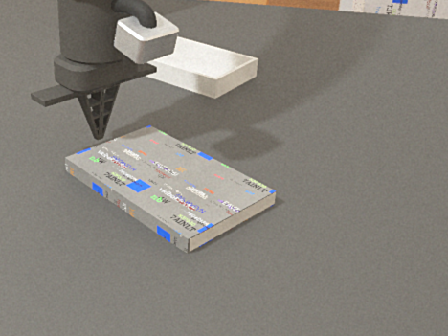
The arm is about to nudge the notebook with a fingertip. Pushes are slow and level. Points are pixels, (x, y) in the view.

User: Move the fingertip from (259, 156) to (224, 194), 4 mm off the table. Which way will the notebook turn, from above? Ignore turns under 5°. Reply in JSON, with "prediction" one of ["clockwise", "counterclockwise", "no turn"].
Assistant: {"prediction": "clockwise"}
